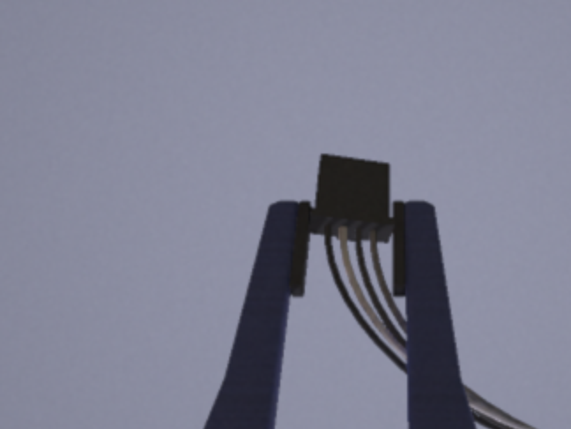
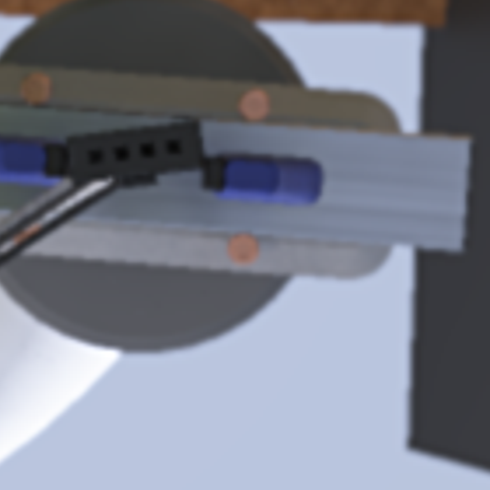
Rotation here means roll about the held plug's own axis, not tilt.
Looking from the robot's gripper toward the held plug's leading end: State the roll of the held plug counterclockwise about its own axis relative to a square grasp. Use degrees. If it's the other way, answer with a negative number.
-11
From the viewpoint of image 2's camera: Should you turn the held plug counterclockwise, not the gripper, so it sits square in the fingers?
no
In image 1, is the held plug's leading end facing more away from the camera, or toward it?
away
